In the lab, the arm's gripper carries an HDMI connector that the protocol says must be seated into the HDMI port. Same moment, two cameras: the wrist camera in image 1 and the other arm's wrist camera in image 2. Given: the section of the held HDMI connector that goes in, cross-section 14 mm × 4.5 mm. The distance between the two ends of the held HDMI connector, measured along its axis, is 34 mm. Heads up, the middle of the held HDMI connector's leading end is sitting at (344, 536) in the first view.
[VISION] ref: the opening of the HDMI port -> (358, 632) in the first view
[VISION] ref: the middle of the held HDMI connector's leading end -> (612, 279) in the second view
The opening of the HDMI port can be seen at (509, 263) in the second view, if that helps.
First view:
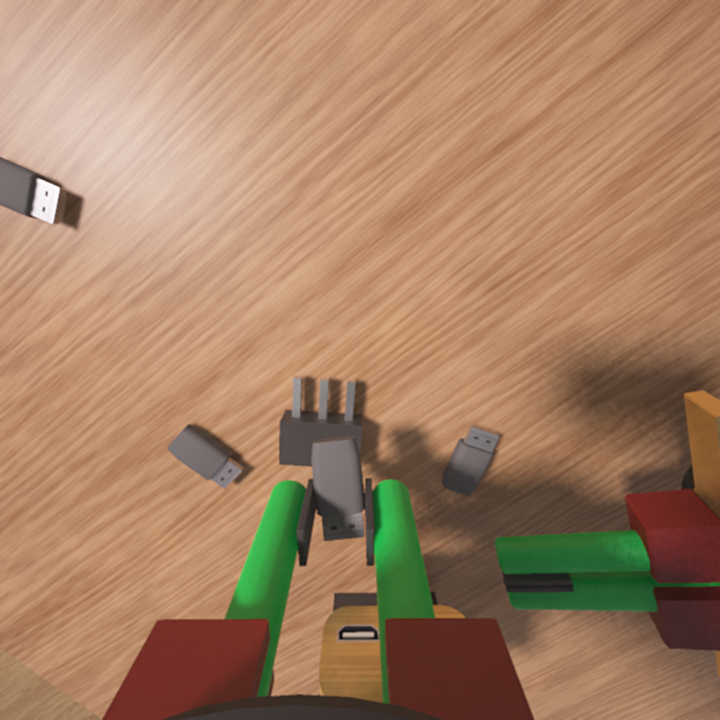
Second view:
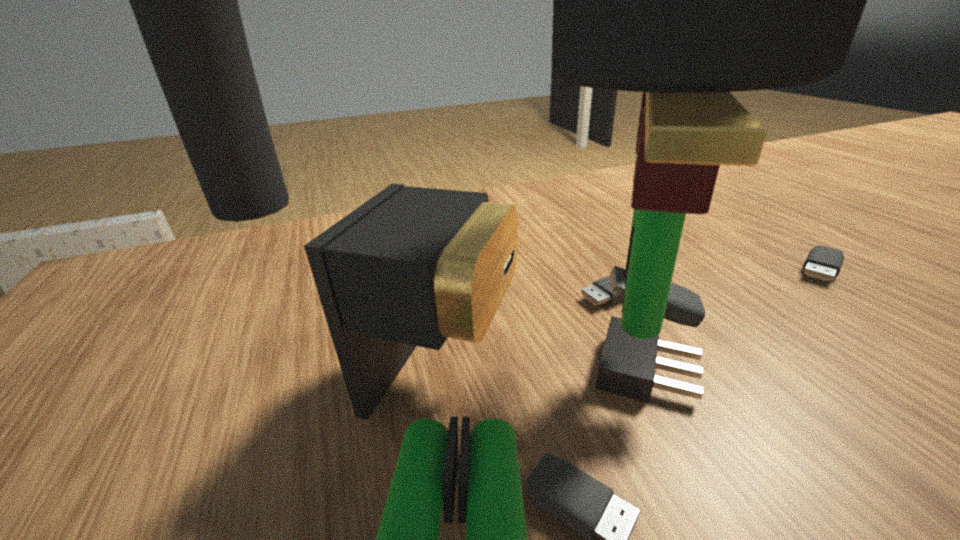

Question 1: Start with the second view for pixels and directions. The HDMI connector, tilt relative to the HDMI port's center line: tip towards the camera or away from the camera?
Towards
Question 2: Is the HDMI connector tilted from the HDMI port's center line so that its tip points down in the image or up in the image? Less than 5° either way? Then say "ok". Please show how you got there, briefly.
Tip at (612, 279)
30 mm back along its center line: (686, 307)
If it were straight, that would be at (699, 290)
The difference has a component of 18.2 px down in the image
At about 2.72 px/mm, that's 18.2 / 2.72 = 6.7 mm
Its tail end leans asin(6.7 / 30) = 13° that way, so its tip points up in the image
=> Up
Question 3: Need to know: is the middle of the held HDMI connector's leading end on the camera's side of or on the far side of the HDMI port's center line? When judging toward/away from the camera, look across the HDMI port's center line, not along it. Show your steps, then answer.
The second view: tip at (612, 279), HDMI port at (509, 263)
The first view: tip at (344, 536), HDMI port at (358, 632)
Let g be the gap along the axis, d the offset away from the second view's camera, and s the offset downward in the second view
s ≈ 1.0 mm
In the second view it looks 39.4 mm out along the axis: 0.97 g + 0.23 d = 39.4
In the first view it looks -4.6 mm across the axis (right is positive): -0.84 d + 0.54 s = -4.6
Solving: g = 39.2 mm, d = 6.1 mm
=> Far side
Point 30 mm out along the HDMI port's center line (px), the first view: (357, 567)
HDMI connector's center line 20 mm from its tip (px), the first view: (338, 478)
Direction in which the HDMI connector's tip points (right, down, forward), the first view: [0.11, 0.99, -0.06]
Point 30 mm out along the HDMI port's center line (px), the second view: (587, 273)
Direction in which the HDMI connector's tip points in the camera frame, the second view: [-0.94, -0.35, 0.01]
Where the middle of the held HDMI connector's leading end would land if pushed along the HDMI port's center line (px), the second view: (512, 266)
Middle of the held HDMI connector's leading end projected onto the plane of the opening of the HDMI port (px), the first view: (346, 621)
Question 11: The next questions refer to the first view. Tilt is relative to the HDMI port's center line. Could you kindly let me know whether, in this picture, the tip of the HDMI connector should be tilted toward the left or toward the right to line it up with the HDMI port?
The tip should be tilted toward the left.
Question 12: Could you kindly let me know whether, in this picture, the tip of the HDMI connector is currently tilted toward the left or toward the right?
The tip is tilted toward the right.
